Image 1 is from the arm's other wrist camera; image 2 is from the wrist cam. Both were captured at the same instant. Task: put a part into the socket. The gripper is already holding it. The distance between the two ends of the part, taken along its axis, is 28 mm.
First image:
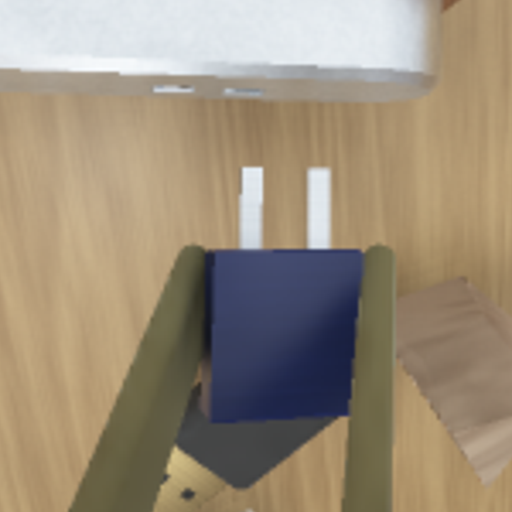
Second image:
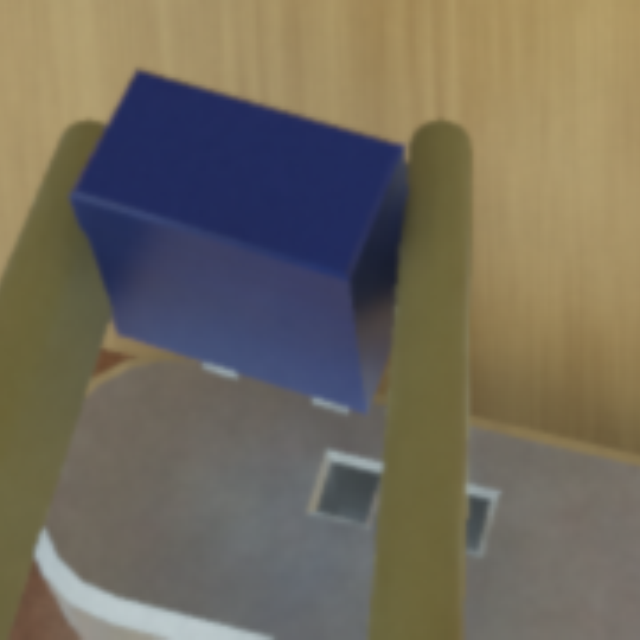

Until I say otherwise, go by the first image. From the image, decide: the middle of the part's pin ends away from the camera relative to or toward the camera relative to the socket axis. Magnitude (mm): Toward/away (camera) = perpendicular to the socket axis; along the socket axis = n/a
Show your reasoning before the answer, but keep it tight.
The first image: tip at (284, 169), socket at (208, 90)
The second image: tip at (281, 374), socket at (403, 502)
Let g be the gap along the axis, d the offset away from the first image's camera, and s the offset to the right in the first image
s ≈ 8.9 mm
In the first image it looks 9.1 mm out along the axis: 0.99 g + 0.14 d - 0.01 s = 9.1
In the second image it looks 9.2 mm out along the axis: 0.35 g + 0.89 d + 0.28 s = 9.2
Solving: g = 8.7 mm, d = 4.1 mm
=> Away, 4.1 mm

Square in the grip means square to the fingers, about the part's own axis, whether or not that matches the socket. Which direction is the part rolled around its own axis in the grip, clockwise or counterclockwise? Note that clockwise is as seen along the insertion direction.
Clockwise

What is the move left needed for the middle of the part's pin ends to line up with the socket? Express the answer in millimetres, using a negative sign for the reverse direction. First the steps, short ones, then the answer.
Tip at (284, 169), socket at (208, 90)
Gap along the axis ≈ 8.7 mm
Pushed straight in, it lands at (285, 97)
Its miss has a component of 76.9 px right
Scale that way ≈ 8.61 px/mm
Offset = 76.9 / 8.61 = 8.9 mm
=> 8.9

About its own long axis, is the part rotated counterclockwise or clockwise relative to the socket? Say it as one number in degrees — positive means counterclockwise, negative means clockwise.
-4
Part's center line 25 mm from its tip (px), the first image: (280, 387)
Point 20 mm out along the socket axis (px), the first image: (203, 267)
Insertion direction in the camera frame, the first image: [0.00, -0.99, 0.17]
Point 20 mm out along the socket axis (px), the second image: (390, 381)
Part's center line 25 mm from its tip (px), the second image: (242, 192)
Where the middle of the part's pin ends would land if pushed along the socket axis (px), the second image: (291, 425)
